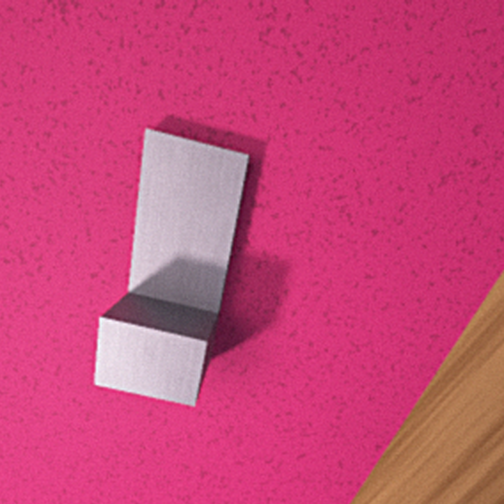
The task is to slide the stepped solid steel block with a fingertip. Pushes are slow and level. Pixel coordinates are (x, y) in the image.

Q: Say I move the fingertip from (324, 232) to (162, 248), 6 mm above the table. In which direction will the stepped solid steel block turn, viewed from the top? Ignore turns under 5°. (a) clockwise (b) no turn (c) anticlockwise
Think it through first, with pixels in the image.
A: In the image, it goes mostly left.
The center of mass is at (171, 302). Projected to the push's height, it's at (176, 295).
The push's line passes above the center of mass.
Pushing left, above the center of mass, turns it counterclockwise.
Answer: c
